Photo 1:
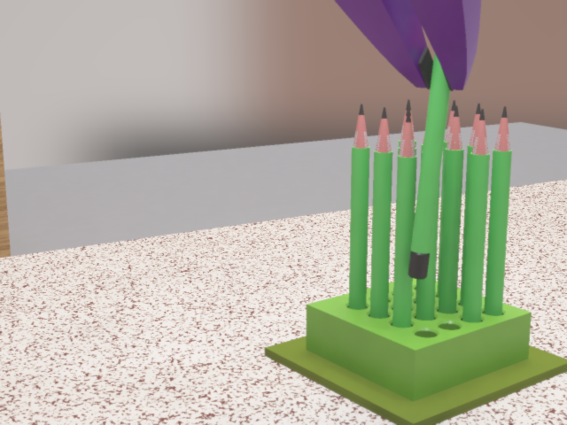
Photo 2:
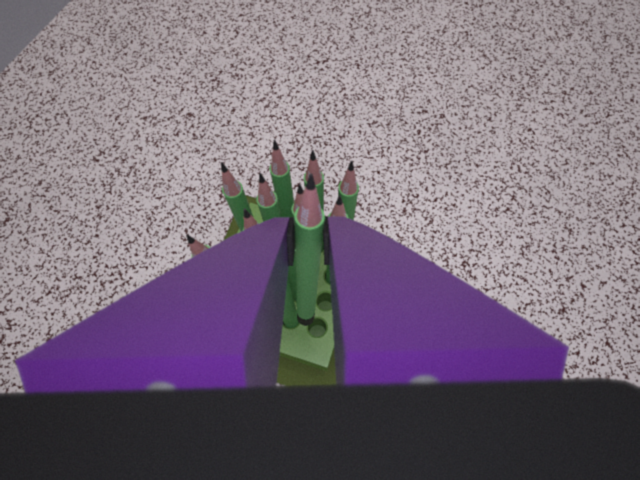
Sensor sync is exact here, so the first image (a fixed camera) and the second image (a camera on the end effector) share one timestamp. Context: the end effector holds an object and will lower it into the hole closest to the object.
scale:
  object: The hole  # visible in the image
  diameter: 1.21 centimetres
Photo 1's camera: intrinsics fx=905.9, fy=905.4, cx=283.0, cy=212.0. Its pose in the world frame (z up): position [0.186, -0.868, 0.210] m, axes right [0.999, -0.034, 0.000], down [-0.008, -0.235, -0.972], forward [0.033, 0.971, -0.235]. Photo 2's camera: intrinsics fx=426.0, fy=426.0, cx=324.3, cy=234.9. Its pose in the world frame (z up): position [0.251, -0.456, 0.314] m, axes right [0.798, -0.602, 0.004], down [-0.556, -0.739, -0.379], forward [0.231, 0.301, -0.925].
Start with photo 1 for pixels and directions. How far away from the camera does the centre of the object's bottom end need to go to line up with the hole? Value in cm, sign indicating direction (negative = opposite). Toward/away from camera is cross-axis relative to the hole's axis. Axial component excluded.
-0.29
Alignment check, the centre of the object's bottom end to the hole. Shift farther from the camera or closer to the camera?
Closer
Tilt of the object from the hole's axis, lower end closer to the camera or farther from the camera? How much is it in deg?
Closer, 3.5 degrees
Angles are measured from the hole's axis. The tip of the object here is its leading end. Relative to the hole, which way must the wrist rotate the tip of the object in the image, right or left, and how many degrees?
Right, 4.7 degrees
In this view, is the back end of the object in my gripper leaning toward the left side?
No
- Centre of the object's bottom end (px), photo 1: (417, 277)
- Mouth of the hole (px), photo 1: (425, 332)
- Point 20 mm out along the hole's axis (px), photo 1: (427, 297)
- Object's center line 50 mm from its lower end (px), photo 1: (428, 184)
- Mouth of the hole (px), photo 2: (317, 327)
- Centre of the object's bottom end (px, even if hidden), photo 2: (305, 317)
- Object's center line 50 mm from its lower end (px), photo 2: (306, 287)
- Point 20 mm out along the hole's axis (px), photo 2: (316, 321)
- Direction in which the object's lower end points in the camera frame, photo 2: [-0.05, 0.46, 0.89]
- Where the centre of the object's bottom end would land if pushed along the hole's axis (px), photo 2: (307, 326)
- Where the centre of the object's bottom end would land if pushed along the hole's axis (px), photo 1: (415, 330)
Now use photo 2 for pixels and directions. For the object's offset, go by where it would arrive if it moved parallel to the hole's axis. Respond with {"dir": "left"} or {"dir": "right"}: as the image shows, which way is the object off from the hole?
{"dir": "left"}
